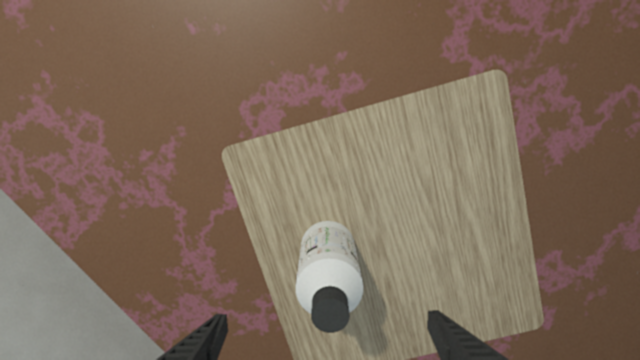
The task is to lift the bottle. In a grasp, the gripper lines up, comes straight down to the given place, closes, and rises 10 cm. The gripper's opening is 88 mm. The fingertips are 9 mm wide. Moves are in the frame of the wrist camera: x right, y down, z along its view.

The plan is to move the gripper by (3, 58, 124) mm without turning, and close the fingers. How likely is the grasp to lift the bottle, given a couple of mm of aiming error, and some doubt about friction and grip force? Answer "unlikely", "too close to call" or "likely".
unlikely
